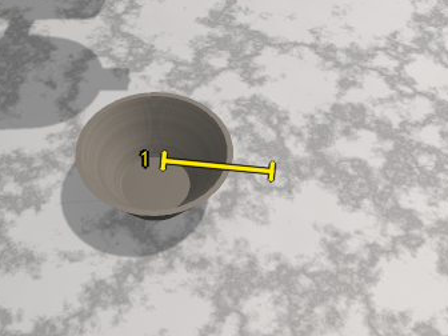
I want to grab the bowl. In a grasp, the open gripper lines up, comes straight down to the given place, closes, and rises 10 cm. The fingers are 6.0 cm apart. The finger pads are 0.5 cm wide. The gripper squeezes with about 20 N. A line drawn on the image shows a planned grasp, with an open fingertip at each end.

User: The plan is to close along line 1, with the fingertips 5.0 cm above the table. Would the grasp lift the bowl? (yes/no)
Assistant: no
